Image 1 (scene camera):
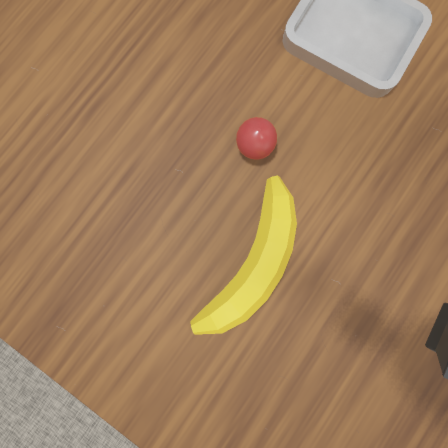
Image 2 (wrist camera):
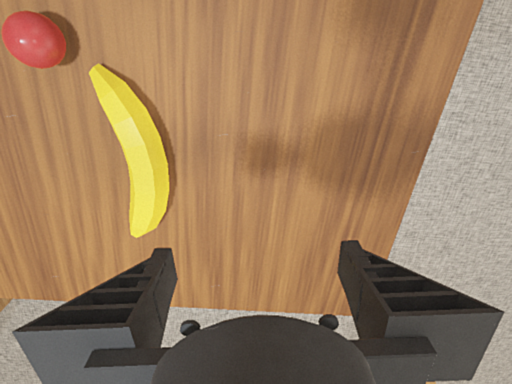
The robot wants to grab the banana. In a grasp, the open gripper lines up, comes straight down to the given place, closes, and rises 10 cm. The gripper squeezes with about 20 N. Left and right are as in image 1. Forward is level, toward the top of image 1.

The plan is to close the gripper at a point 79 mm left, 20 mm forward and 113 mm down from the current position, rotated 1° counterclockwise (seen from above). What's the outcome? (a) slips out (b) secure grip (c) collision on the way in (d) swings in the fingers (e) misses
e
